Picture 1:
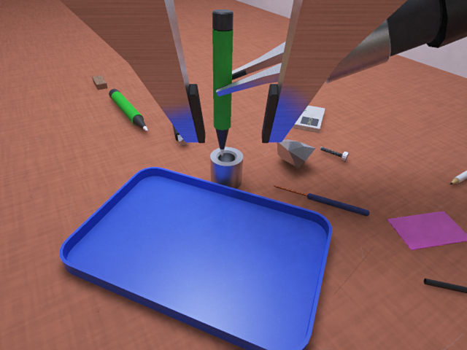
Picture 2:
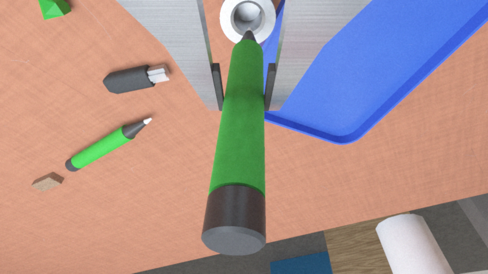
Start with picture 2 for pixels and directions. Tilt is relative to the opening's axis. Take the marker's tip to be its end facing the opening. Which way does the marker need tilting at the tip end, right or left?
Left
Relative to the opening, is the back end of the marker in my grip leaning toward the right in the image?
No
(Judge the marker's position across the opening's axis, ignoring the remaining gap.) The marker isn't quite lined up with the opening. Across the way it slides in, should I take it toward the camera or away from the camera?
toward
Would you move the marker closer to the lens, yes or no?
Yes
